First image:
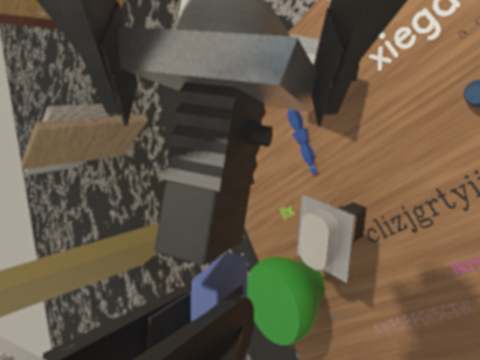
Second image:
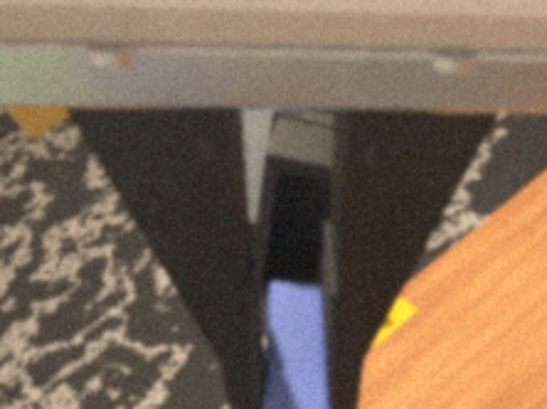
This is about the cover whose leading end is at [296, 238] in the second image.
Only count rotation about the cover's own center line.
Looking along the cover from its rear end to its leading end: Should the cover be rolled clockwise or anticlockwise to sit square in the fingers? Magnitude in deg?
Anticlockwise, 22°
